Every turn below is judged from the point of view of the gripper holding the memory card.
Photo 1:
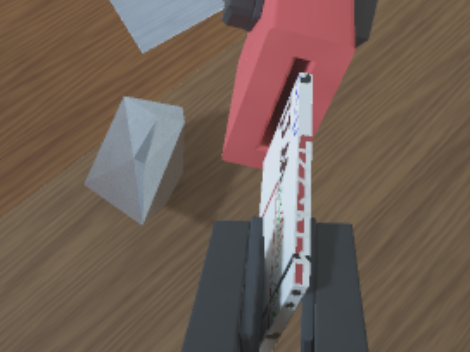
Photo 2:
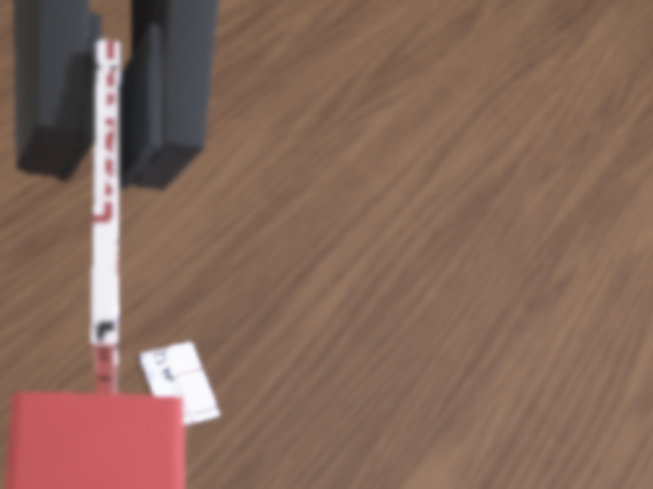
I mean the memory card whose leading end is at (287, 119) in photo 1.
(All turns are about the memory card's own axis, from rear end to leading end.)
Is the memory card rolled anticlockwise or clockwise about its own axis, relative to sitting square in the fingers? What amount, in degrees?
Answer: 15° clockwise
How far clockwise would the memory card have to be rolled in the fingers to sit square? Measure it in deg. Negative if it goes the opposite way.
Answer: -15
